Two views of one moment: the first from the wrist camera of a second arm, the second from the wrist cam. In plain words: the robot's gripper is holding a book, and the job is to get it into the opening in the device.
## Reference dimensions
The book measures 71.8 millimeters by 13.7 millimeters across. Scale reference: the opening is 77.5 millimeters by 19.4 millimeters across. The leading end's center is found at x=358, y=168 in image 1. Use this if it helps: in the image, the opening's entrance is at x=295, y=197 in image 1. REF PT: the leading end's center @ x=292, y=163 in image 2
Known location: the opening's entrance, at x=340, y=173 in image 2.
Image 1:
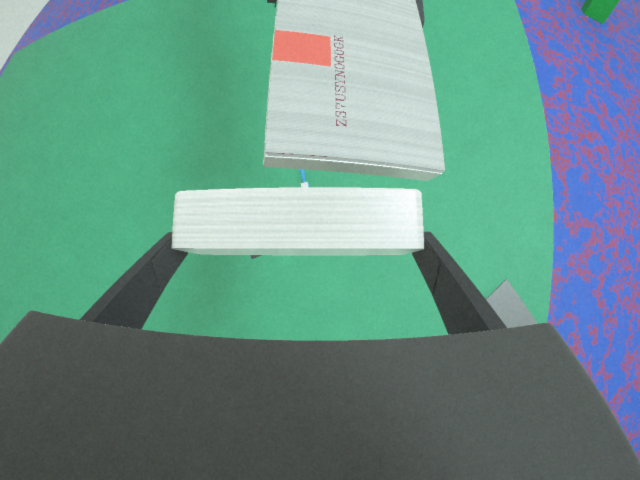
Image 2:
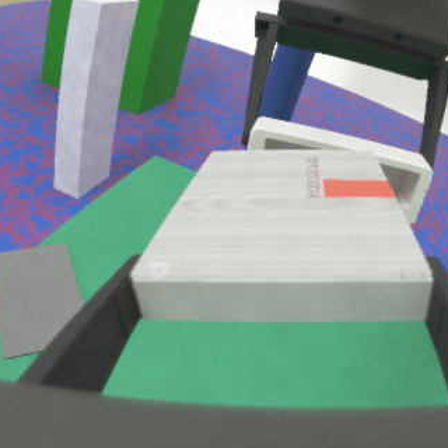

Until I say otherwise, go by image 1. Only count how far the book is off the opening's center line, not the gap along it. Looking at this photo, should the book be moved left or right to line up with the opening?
It should be moved left.

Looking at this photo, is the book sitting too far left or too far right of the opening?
It's sitting too far right.

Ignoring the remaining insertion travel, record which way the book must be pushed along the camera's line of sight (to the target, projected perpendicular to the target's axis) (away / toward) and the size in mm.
Away, 2.8 mm

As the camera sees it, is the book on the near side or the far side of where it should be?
the near side

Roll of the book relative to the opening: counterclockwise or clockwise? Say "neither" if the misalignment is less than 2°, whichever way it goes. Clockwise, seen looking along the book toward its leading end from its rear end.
counterclockwise

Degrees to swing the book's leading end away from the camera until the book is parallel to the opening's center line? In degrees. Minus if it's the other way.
-2

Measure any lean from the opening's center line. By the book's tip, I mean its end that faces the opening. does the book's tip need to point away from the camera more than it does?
no
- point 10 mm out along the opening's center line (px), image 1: x=295, y=172
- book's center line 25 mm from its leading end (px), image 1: x=356, y=111
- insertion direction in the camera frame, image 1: [0.00, 0.99, -0.12]
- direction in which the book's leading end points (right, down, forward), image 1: [0.00, 1.00, -0.09]
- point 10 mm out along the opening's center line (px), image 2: x=342, y=180
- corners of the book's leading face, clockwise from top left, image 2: x=214, y=152, x=370, y=151, x=369, y=176, x=216, y=176
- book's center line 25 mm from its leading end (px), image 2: x=290, y=181
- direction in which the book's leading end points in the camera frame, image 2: [-0.03, -0.51, 0.86]
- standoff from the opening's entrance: 10.5 mm
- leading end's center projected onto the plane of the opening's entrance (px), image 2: x=293, y=156
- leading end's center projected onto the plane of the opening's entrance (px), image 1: x=359, y=195

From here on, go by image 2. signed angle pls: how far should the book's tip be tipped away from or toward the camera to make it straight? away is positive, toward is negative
-2°

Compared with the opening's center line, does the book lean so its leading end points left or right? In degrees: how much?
0°
